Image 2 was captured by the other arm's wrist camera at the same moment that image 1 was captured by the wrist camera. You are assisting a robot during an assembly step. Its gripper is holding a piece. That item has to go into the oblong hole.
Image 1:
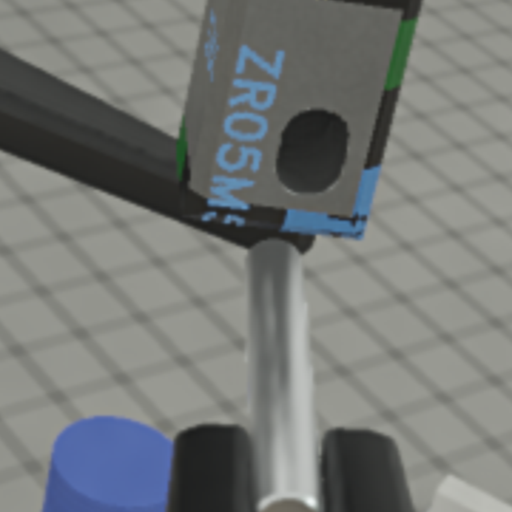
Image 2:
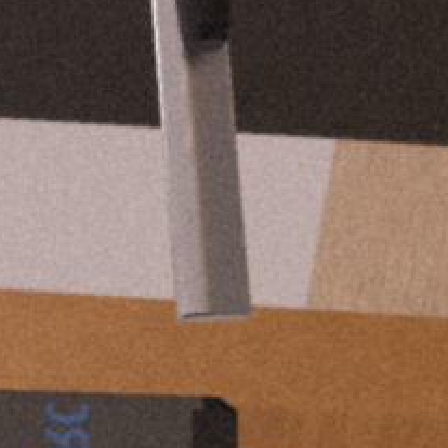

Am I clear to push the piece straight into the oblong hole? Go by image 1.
No. Swing the piece's rear end 3 degrees to the right and 6 degrees further from the camera, pivoting on its tip. Turn it 17 degrees clockwise, as seen from its rear end. Move the piece 5.9 mm to the right and 7.2 mm nearer to the camera. Then slide it straight in.
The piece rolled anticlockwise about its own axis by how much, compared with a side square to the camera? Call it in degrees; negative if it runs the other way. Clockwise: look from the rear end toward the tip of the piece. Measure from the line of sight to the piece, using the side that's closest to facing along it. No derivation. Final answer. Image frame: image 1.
+3
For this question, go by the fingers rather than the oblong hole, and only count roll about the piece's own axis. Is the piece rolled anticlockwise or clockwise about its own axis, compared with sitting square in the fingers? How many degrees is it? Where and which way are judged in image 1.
9 degrees anticlockwise
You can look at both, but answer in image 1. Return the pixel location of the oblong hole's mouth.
[312, 153]
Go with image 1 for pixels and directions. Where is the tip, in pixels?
[274, 277]
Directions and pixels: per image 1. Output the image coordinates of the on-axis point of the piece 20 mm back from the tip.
[281, 385]
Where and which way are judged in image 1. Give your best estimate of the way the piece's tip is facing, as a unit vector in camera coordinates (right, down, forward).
[-0.01, -0.28, 0.96]
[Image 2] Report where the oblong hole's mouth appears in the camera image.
[130, 407]
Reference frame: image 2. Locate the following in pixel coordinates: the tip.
[214, 318]
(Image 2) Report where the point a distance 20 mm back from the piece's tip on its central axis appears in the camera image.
[199, 141]
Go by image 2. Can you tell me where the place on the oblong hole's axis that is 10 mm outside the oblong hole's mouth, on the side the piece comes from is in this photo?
[131, 316]
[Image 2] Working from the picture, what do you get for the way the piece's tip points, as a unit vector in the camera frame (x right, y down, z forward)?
[0.05, 0.95, -0.30]
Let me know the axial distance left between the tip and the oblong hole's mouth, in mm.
9.5
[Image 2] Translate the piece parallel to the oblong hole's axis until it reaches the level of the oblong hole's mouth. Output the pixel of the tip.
[215, 406]
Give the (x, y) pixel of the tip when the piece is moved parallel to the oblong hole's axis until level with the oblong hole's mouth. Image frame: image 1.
[266, 225]
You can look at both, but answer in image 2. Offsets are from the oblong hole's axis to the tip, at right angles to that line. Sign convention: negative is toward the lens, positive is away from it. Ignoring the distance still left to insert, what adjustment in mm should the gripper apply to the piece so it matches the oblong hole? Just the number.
2.1
